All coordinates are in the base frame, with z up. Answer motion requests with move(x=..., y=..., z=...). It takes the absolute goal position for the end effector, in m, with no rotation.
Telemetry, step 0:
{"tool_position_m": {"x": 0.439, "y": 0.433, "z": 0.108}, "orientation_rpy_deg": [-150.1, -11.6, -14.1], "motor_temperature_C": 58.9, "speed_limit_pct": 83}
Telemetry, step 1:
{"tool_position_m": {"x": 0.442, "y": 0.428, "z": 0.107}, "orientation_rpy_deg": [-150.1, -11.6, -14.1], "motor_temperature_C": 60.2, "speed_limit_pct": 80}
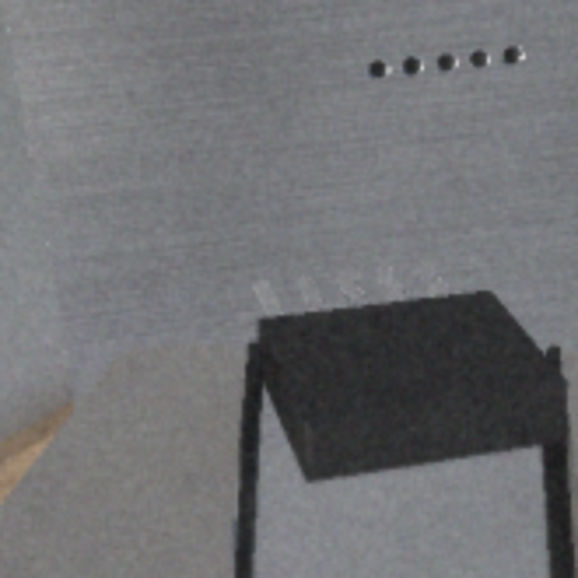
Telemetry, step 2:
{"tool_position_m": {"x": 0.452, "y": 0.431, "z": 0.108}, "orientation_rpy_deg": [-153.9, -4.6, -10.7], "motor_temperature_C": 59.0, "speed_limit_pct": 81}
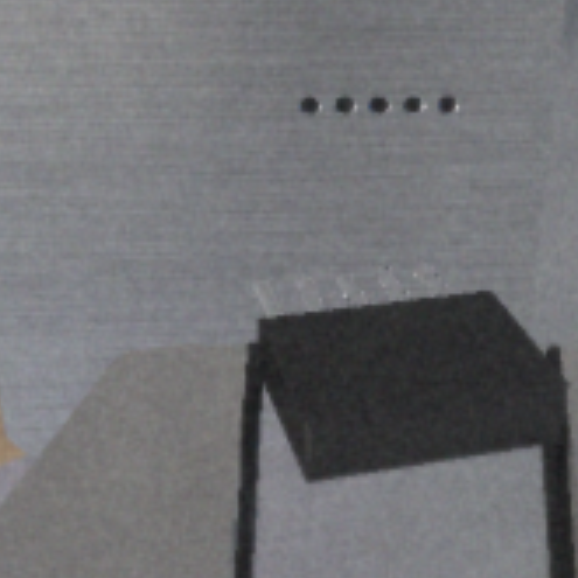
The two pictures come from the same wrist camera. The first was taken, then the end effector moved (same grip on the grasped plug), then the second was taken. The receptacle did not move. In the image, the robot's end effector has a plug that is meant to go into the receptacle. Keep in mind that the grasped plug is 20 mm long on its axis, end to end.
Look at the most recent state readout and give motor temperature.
59.0 C
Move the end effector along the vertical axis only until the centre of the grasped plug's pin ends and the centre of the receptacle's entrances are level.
move(x=0.452, y=0.431, z=0.088)
